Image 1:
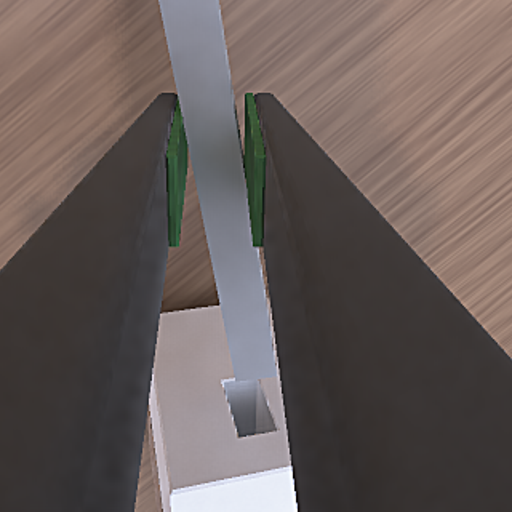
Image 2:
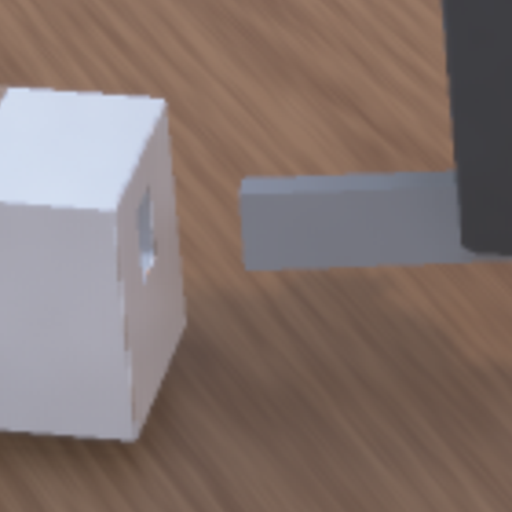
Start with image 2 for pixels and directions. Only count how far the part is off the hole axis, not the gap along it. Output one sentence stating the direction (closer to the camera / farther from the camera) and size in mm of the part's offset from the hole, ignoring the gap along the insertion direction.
The part is 1.8 mm closer to the camera.

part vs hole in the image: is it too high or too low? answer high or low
high

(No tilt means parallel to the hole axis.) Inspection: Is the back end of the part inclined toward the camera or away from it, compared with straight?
The back end is inclined 7.2° away from the camera.

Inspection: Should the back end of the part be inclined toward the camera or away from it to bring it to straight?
The back end should be inclined 7.2° toward the camera.

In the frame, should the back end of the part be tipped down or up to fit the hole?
down

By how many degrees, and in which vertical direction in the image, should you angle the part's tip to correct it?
6.7° up
